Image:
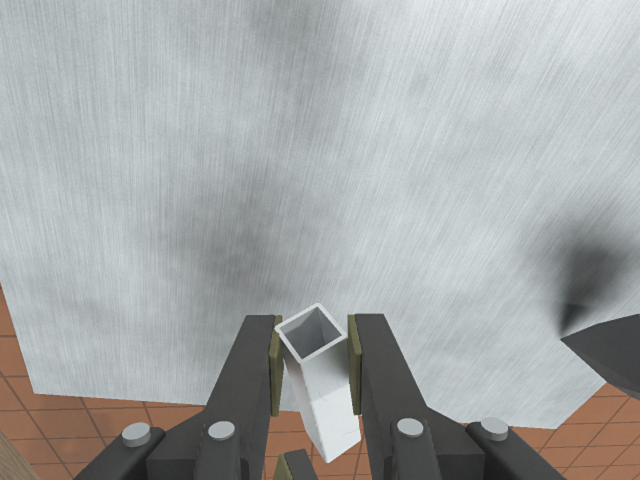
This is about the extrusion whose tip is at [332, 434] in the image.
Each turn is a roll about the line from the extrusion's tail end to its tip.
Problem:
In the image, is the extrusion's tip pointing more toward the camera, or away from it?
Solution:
away

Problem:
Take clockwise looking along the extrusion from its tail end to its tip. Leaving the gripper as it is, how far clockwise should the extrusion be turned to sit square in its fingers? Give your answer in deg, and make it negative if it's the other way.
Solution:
+31

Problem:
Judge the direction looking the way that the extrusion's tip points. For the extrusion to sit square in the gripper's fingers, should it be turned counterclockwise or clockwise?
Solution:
clockwise

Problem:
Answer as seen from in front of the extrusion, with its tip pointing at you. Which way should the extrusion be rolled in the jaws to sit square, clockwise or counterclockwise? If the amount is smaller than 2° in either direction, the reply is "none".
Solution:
counterclockwise
